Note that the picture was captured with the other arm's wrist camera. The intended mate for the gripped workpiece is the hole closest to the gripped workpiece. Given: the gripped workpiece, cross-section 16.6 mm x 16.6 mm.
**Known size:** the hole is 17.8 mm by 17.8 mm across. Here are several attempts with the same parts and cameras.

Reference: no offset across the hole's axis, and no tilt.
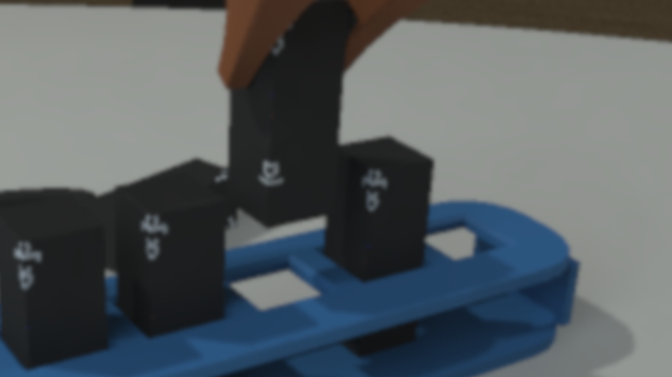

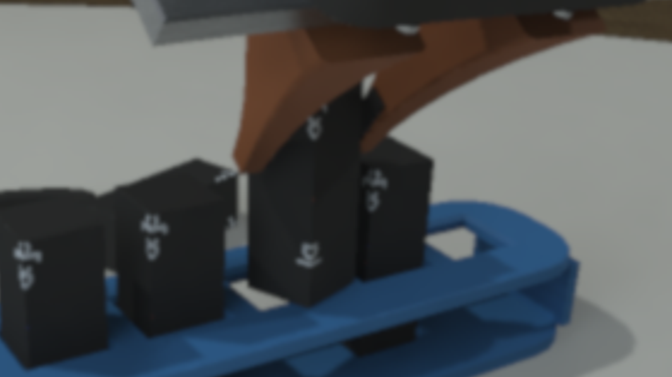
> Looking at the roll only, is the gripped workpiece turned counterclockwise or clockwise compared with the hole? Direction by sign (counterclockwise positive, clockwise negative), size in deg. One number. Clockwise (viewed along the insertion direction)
21
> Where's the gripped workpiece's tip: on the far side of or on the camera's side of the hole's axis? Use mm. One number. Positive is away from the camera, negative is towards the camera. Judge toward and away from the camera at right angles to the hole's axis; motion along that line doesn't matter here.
-3.2
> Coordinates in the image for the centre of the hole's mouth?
(276, 280)
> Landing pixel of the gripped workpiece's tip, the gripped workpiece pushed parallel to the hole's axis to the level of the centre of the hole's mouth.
(300, 288)
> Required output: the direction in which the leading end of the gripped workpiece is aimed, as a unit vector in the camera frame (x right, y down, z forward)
[-0.05, 0.90, 0.42]
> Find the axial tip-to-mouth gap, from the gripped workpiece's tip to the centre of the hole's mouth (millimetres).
0.6

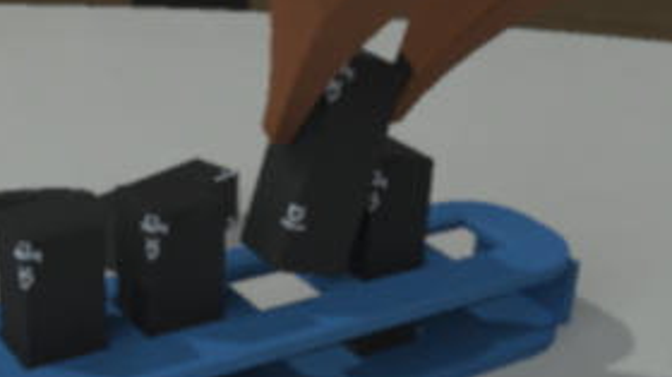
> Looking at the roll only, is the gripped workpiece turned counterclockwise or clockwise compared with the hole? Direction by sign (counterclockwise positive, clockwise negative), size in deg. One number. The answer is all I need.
-2
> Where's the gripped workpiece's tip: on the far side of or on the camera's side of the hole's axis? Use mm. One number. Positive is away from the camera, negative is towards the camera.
-3.6
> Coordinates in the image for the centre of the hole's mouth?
(276, 280)
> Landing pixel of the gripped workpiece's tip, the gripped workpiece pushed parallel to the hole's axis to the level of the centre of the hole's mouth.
(288, 288)
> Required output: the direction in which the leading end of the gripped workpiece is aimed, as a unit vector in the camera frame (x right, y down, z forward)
[-0.30, 0.91, 0.29]
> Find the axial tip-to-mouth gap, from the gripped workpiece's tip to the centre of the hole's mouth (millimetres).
6.9

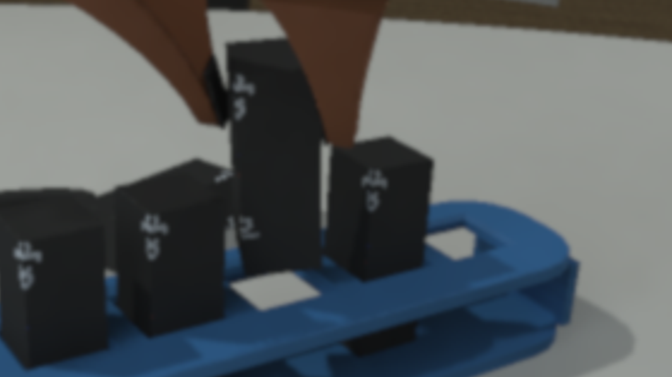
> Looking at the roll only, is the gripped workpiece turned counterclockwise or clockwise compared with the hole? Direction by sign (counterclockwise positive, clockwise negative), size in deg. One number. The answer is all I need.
-23
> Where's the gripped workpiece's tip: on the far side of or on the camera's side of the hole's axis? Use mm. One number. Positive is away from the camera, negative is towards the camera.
-0.1
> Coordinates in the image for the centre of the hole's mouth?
(276, 280)
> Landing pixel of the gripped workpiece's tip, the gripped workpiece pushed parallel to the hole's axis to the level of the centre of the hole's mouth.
(276, 280)
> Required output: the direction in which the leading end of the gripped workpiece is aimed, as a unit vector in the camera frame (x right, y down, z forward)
[-0.01, 0.83, 0.56]
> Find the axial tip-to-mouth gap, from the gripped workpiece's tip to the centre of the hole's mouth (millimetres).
6.6

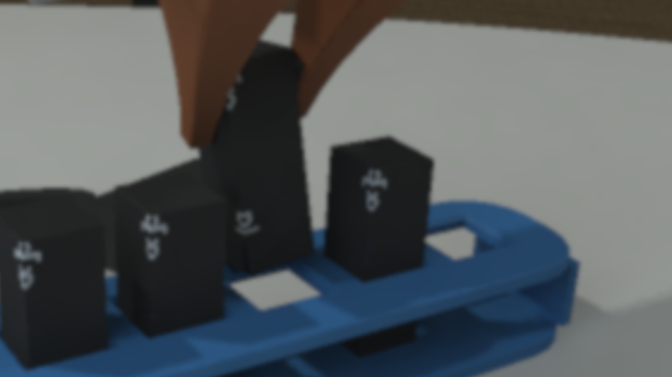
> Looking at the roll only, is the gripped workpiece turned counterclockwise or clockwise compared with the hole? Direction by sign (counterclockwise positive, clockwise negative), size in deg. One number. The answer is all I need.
0
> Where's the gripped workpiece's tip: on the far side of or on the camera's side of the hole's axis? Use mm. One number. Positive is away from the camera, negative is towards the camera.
5.3
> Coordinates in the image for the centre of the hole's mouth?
(276, 280)
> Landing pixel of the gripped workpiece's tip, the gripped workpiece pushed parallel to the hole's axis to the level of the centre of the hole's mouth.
(263, 269)
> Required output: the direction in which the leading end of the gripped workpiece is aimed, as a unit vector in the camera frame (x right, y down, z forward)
[0.08, 0.90, 0.42]
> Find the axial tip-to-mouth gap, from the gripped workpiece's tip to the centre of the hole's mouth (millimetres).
3.5

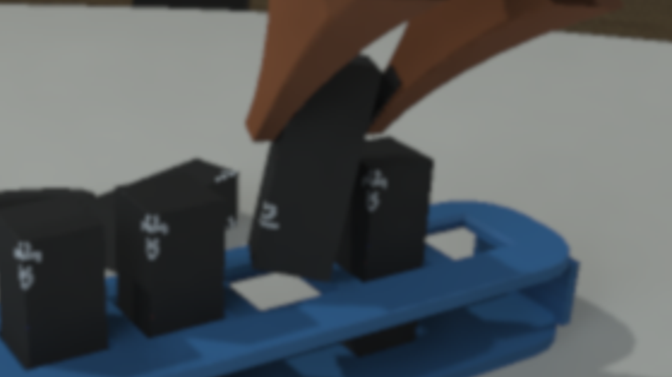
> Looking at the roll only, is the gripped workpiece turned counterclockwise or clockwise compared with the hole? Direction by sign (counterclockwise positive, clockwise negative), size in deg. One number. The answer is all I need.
-28
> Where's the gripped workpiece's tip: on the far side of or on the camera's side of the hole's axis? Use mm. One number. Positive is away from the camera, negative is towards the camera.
-1.5
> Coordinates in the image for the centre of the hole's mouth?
(276, 280)
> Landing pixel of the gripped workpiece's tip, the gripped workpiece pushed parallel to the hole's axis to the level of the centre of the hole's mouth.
(285, 283)
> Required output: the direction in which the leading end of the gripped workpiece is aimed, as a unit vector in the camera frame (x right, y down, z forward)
[-0.24, 0.92, 0.32]
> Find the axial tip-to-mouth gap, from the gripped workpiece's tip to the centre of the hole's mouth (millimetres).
5.1

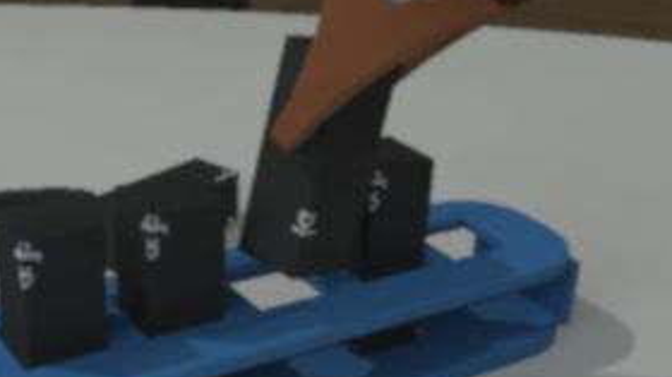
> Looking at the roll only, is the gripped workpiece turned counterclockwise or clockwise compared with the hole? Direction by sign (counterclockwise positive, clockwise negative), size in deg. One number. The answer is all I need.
12
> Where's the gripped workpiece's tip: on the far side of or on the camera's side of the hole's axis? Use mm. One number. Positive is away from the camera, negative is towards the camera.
-7.4
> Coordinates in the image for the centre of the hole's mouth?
(276, 280)
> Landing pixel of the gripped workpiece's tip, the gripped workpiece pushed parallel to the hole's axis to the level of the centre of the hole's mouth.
(290, 296)
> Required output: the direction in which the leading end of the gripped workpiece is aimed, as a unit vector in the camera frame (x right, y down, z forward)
[-0.24, 0.91, 0.33]
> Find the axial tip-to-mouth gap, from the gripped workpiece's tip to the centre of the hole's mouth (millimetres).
8.4

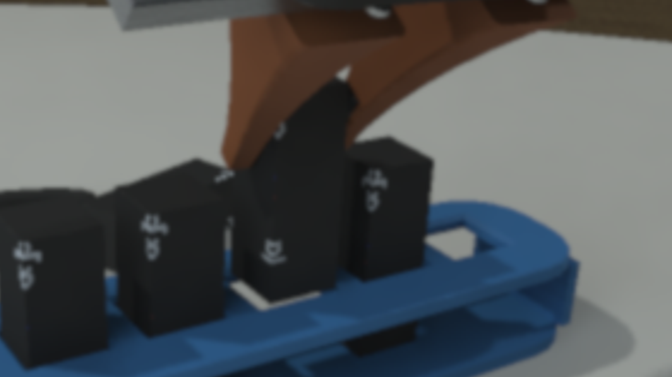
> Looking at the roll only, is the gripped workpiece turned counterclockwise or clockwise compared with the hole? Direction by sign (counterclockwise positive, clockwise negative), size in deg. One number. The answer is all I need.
0
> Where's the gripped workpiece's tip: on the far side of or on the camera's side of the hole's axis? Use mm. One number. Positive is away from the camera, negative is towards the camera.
-1.9
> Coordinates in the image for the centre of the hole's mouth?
(276, 280)
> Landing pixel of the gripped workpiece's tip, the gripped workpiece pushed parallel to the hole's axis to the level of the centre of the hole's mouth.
(282, 284)
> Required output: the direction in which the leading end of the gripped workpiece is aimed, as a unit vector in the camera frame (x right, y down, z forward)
[-0.08, 0.89, 0.45]
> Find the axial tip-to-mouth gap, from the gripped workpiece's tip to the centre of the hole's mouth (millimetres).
0.7
